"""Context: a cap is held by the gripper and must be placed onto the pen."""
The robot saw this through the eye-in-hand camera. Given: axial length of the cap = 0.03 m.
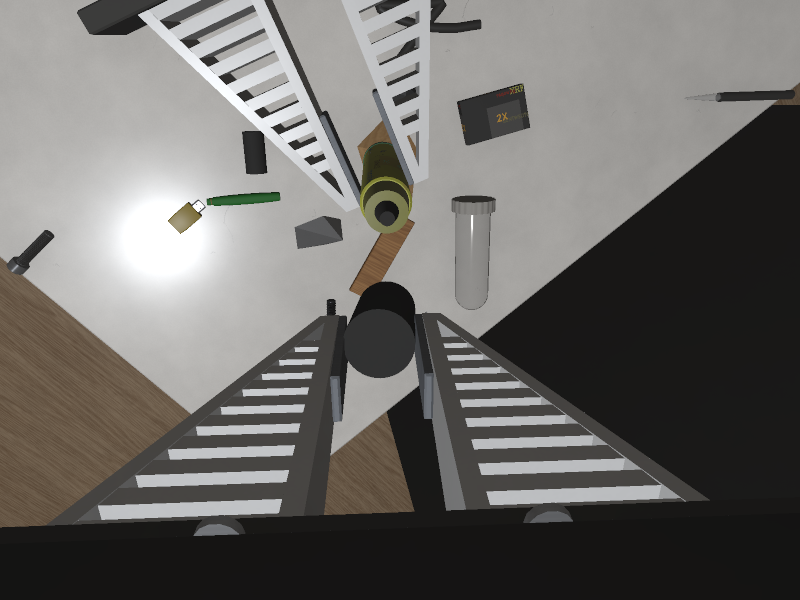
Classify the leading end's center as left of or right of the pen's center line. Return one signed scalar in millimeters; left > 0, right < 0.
1.6
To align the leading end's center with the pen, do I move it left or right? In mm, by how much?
Right, 1.6 mm
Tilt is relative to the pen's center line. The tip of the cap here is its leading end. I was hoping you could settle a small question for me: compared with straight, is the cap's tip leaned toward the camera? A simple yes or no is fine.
No
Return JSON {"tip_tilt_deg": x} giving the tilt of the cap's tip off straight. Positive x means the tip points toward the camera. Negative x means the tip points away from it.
{"tip_tilt_deg": -12}
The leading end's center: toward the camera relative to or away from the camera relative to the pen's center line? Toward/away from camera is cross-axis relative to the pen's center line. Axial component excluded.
Away
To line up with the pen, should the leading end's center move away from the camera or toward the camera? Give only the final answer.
Toward
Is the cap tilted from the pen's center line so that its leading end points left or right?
Right
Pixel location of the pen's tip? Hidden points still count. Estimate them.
[387, 218]
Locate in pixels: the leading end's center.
[386, 309]
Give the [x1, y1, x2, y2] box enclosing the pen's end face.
[379, 211, 394, 226]
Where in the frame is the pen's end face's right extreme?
[394, 218]
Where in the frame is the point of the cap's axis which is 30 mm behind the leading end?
[379, 343]
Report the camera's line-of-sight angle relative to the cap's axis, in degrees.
15°
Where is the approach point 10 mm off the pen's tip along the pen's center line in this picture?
[388, 230]
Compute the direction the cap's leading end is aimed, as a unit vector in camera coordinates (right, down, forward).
[0.03, -0.23, 0.97]
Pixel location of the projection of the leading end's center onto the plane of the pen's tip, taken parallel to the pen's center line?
[386, 306]
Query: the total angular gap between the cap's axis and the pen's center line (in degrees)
12°
